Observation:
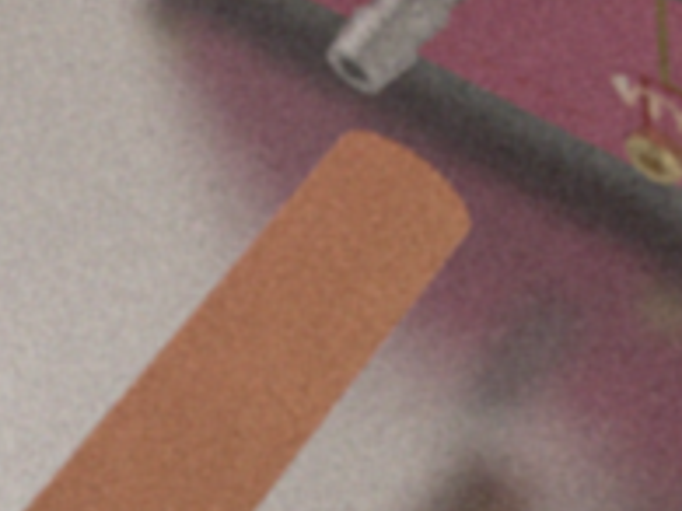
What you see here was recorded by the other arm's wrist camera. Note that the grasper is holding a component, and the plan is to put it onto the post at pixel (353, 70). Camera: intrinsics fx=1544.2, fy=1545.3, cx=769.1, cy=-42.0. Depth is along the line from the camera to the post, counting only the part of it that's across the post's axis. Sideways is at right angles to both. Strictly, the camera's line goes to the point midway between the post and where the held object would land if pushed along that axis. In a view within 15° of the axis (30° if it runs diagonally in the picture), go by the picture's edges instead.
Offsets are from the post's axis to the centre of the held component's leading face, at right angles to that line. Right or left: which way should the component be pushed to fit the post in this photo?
It should be pushed to the left.

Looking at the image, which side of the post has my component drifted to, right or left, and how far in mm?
Right, 8 mm
